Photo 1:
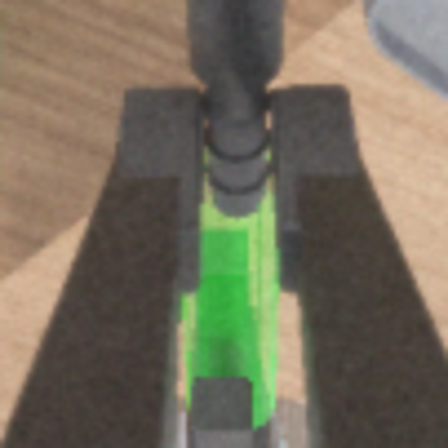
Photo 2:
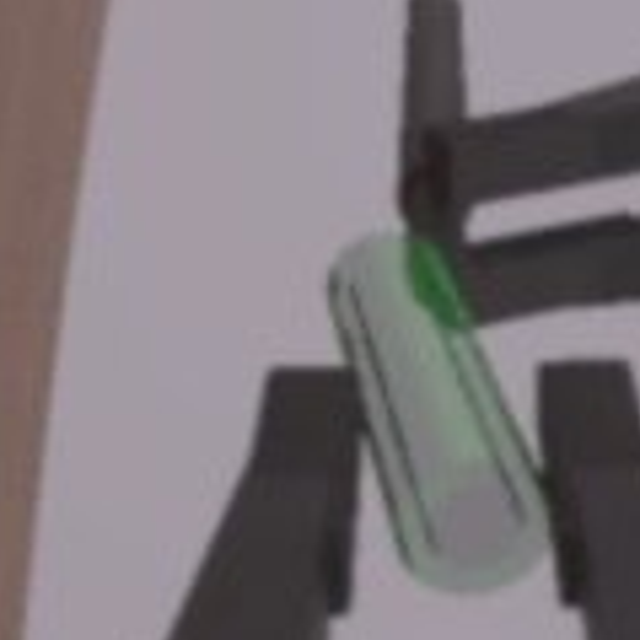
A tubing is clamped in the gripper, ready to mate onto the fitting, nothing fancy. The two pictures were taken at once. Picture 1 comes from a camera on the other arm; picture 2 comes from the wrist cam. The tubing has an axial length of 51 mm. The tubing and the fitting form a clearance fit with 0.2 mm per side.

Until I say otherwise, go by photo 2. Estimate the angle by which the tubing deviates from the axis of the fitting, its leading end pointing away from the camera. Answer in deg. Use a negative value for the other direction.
1
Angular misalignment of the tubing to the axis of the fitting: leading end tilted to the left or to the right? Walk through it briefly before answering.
Leading end at (386, 286)
50 mm back along its center line: (472, 520)
If it were straight, that would be at (373, 531)
The difference has a component of 99.4 px to the right
At about 11.94 px/mm, that's 99.4 / 11.94 = 8.3 mm
Its back end leans asin(8.3 / 50) = 10° that way, so its leading end points to the left
=> left
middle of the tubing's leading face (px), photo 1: (229, 168)
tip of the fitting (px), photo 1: (238, 198)
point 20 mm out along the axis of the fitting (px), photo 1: (239, 279)
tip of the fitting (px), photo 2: (436, 287)
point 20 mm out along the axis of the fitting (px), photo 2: (438, 369)
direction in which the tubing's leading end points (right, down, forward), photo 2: [-0.21, -0.27, 0.94]
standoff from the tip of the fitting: 1.6 mm
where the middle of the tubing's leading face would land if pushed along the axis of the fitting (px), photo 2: (386, 280)
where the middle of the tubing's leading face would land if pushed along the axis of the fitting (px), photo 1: (229, 161)
